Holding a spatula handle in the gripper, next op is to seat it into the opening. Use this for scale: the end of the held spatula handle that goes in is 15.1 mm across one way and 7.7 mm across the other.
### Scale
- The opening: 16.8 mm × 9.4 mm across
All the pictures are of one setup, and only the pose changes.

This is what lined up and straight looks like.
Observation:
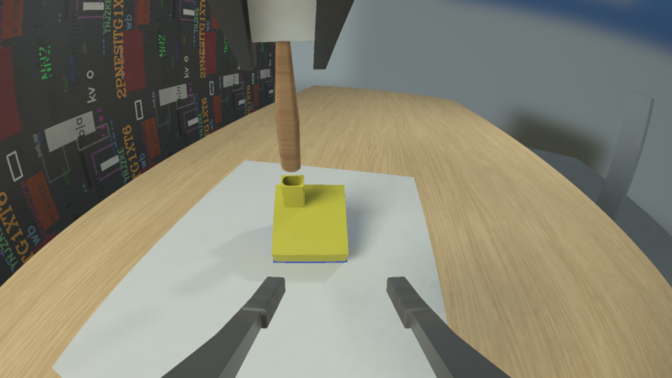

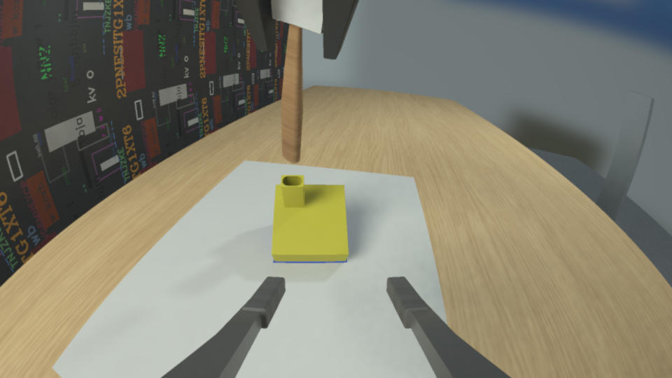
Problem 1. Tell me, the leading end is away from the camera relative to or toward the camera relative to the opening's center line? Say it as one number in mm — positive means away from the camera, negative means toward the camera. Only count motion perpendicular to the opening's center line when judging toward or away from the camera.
+5

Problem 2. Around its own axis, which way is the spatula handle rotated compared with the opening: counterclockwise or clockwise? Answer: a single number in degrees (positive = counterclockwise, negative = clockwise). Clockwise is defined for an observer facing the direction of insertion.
-33
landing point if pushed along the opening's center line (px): (292, 176)
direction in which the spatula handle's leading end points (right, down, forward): [-0.14, 0.50, 0.86]

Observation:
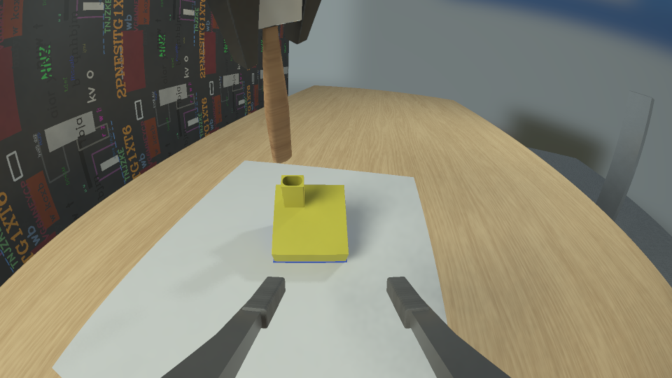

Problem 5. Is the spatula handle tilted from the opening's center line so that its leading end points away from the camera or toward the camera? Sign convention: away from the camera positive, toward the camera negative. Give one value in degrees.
+2

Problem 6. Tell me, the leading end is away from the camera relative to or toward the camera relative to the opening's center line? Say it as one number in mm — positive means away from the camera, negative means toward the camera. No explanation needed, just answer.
+3

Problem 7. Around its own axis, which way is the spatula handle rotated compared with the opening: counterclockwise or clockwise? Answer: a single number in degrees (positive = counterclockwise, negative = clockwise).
+25
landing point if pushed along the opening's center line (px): (285, 178)
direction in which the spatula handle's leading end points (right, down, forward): [-0.09, 0.47, 0.88]

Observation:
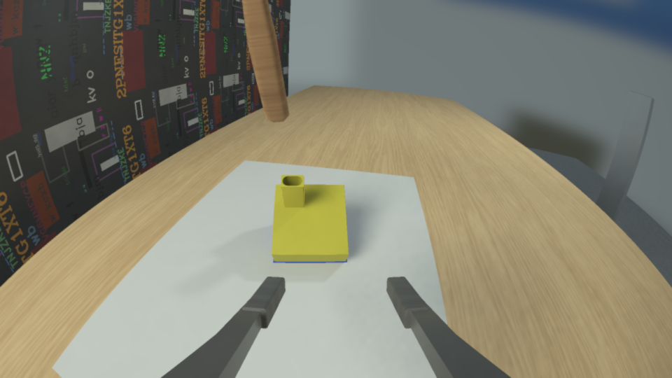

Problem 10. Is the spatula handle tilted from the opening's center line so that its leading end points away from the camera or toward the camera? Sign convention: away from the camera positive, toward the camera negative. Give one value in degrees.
-5

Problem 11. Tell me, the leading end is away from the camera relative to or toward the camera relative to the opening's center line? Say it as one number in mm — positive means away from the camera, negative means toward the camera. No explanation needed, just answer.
+3

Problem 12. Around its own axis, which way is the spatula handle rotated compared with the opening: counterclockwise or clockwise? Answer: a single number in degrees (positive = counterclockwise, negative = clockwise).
0
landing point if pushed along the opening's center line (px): (285, 178)
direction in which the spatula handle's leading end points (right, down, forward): [0.02, 0.55, 0.83]

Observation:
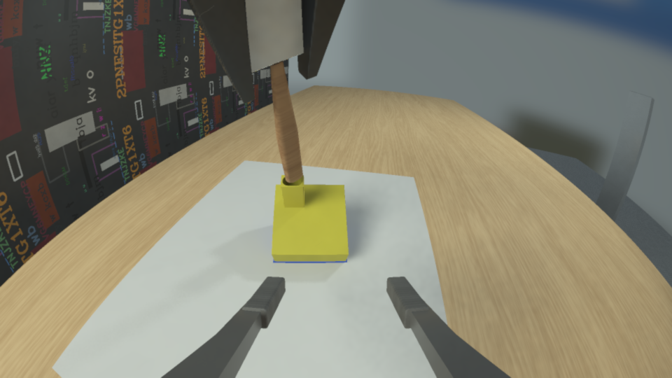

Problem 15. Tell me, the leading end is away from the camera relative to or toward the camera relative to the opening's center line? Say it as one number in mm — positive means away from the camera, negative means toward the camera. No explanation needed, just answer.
-2

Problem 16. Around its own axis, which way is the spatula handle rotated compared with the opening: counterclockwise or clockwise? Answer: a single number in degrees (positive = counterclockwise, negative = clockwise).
+32
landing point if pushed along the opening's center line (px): (295, 182)
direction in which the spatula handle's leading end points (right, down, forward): [-0.03, 0.49, 0.87]

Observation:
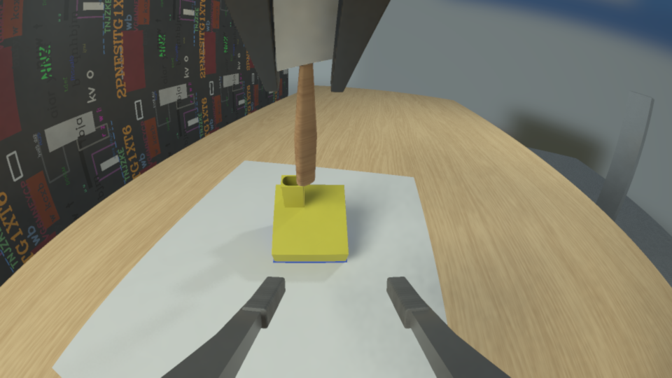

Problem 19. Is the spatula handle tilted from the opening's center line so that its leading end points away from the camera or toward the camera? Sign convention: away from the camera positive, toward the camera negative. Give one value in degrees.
0

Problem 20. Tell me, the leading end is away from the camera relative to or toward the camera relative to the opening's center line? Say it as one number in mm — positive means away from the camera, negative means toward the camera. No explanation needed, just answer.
-7

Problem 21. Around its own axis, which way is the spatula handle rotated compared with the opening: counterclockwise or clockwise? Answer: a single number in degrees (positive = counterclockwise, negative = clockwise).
+24
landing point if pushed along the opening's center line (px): (306, 187)
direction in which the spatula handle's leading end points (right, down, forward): [-0.09, 0.50, 0.86]

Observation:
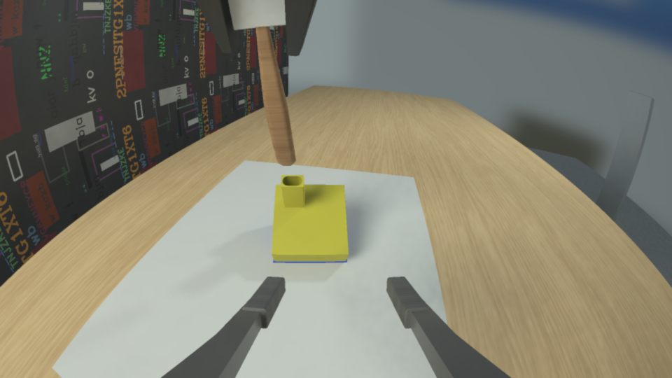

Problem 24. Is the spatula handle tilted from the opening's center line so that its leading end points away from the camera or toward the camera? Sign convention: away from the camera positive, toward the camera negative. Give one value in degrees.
-5

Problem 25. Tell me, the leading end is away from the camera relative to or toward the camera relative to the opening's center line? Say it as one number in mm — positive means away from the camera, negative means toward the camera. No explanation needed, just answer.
+4

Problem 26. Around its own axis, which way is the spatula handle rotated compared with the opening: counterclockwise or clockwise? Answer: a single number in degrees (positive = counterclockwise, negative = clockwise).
-2
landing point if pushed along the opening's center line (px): (288, 177)
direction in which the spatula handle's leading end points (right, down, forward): [-0.01, 0.56, 0.83]

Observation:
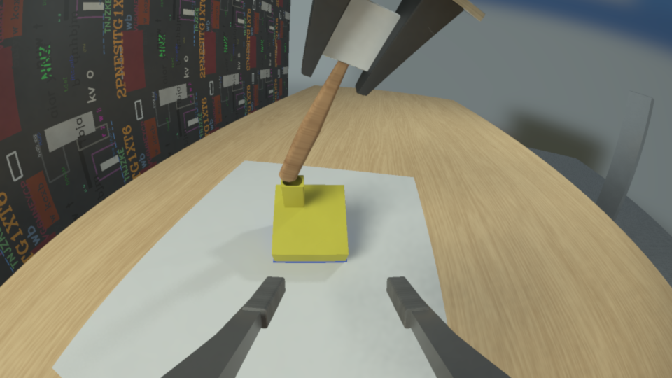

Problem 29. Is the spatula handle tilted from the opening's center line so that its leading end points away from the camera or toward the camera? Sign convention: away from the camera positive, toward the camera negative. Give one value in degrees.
-6

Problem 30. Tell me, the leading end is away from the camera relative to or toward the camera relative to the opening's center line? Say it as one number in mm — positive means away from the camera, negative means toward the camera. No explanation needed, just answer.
+1

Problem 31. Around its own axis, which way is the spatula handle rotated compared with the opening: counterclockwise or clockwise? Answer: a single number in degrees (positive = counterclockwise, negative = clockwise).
0
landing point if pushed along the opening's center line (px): (286, 180)
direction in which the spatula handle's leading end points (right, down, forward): [-0.41, 0.58, 0.70]
